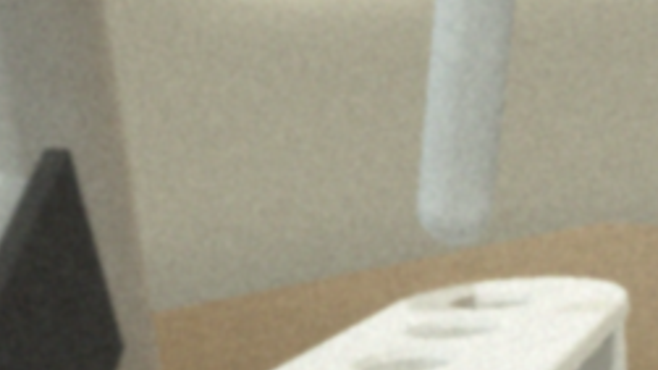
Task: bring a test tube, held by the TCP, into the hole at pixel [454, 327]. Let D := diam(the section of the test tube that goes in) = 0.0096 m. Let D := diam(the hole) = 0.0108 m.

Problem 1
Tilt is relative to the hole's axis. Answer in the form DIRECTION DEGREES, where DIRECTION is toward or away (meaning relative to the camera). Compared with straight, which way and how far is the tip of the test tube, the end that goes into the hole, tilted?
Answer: away 4
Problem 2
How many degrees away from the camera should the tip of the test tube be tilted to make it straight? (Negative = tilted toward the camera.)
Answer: -4°
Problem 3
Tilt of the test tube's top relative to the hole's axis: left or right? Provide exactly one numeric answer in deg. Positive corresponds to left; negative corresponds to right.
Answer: -11
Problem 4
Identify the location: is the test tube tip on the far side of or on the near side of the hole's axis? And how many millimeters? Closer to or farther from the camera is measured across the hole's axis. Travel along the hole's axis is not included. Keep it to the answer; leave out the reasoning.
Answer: Far side, 7 mm
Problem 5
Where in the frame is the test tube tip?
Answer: (451, 243)
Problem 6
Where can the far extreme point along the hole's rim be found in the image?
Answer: (453, 319)
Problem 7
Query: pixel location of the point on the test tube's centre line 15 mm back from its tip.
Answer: (463, 124)
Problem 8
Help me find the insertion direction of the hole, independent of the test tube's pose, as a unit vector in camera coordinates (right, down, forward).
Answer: [0.08, 0.96, 0.26]
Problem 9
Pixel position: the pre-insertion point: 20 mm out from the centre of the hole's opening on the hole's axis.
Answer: (439, 165)
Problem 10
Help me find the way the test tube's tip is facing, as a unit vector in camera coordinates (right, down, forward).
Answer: [-0.11, 0.94, 0.31]
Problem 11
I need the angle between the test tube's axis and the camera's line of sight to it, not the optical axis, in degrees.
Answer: 78 deg
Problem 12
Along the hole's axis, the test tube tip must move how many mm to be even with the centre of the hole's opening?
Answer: 10 mm
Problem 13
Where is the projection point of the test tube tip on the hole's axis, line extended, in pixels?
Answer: (447, 251)
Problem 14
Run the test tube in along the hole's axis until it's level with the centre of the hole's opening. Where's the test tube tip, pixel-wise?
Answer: (458, 316)
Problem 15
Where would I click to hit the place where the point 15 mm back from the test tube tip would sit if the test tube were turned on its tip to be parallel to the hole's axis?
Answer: (440, 123)
